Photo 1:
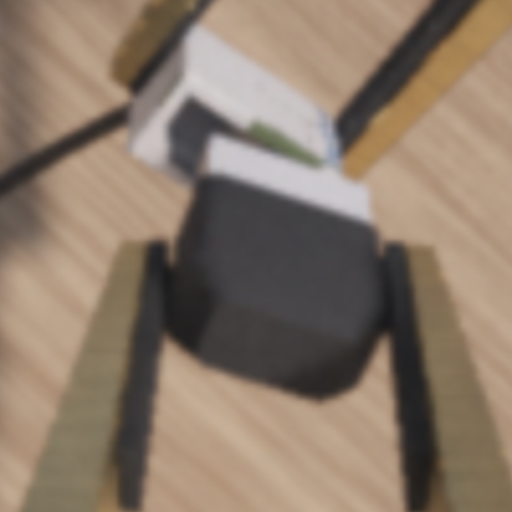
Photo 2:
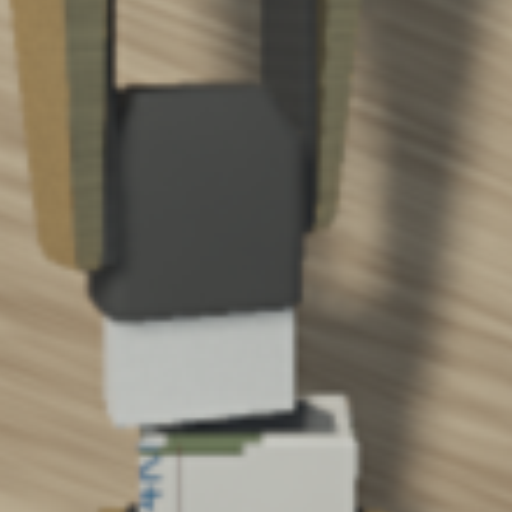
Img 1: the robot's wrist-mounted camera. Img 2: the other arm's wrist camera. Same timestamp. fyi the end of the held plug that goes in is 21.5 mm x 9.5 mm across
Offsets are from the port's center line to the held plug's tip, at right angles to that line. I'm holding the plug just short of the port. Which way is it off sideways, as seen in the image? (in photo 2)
Left.

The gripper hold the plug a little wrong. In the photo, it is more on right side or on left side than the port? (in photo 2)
Left side

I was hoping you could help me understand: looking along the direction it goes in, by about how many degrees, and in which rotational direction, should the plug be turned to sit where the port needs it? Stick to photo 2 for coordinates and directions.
16° clockwise

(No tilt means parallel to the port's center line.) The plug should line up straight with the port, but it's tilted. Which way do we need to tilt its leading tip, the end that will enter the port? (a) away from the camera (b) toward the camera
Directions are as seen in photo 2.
a

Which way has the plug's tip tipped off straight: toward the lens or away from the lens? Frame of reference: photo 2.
Toward the lens, by 5°.

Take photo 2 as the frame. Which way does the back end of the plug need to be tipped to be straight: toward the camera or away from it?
The back end needs to be tipped toward the camera.
